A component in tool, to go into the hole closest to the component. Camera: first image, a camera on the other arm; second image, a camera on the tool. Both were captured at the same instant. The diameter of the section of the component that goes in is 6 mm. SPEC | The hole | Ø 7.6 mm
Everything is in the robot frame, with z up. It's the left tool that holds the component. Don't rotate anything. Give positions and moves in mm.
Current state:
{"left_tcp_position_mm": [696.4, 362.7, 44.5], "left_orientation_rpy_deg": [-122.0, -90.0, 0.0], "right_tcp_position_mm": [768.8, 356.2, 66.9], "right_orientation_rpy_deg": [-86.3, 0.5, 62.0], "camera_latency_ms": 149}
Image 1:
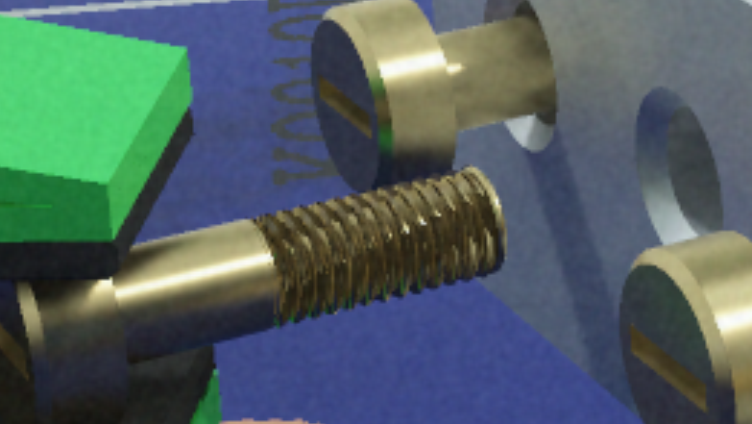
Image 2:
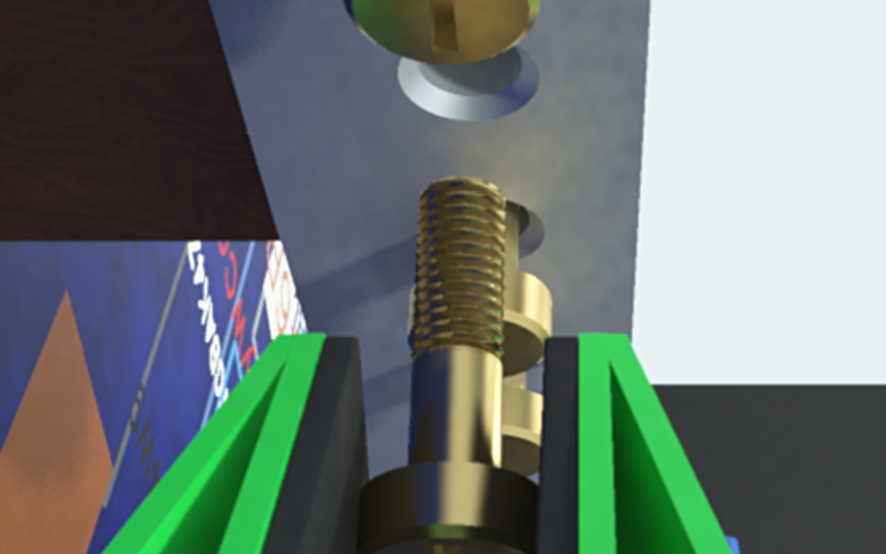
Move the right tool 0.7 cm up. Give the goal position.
[768.8, 356.2, 73.9]

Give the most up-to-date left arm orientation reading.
[-122.0, -90.0, 0.0]
